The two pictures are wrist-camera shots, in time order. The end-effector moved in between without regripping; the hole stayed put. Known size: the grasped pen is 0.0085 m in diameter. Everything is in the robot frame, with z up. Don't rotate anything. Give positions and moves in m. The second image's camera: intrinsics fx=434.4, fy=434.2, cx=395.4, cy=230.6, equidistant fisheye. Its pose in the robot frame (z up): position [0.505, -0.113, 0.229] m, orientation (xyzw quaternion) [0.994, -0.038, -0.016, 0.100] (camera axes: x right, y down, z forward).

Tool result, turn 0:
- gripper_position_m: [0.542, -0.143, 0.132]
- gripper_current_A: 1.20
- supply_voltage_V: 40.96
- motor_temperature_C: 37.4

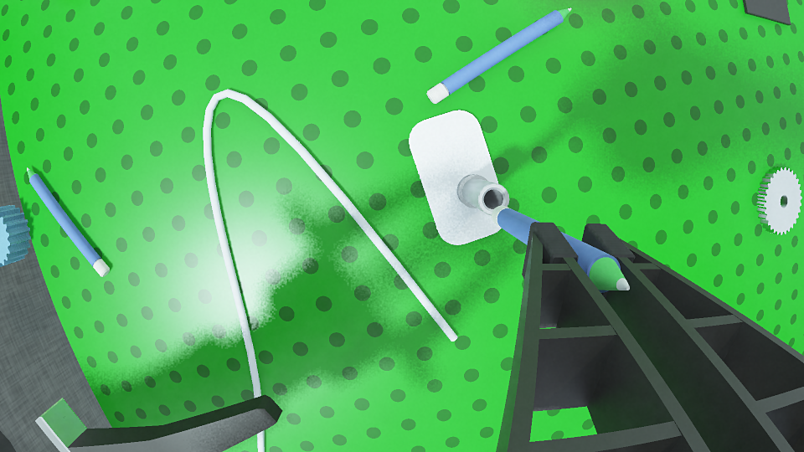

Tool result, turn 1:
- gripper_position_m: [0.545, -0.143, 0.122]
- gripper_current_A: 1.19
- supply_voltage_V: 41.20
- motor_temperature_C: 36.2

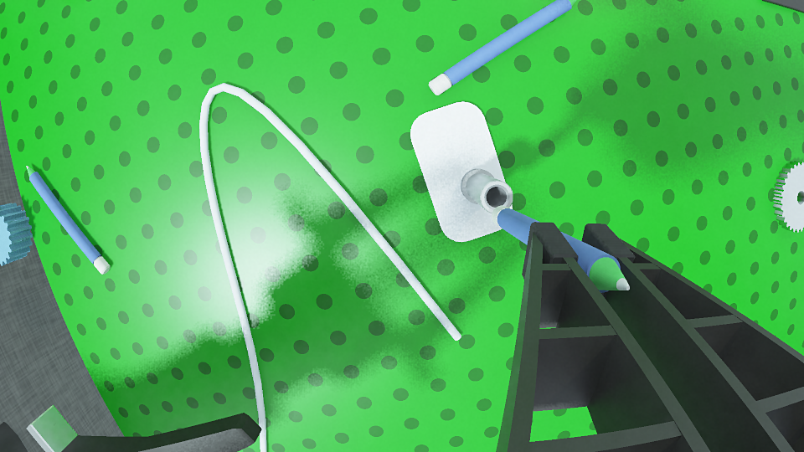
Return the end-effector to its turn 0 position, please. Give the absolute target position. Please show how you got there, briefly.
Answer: Now at [0.545, -0.143, 0.122]
Move by [-0.003, 0.000, 0.010]
x: 0.545 - 0.003 = 0.542
y: -0.143 + 0.000 = -0.143
z: 0.122 + 0.010 = 0.132
Answer: [0.542, -0.143, 0.132]
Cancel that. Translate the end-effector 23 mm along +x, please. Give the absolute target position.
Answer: [0.568, -0.143, 0.122]
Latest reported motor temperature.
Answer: 36.2 C
